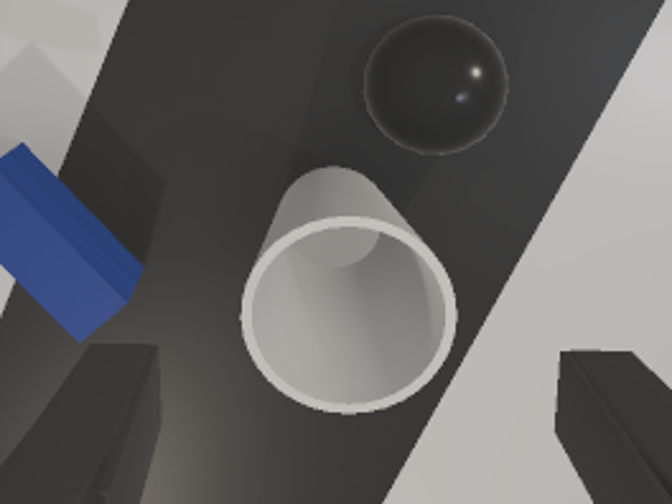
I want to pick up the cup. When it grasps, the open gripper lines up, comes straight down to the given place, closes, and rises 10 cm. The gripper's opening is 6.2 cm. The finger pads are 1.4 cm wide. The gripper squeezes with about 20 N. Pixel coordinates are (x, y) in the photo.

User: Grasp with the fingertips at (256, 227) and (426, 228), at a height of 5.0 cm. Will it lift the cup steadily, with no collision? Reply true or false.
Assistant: false
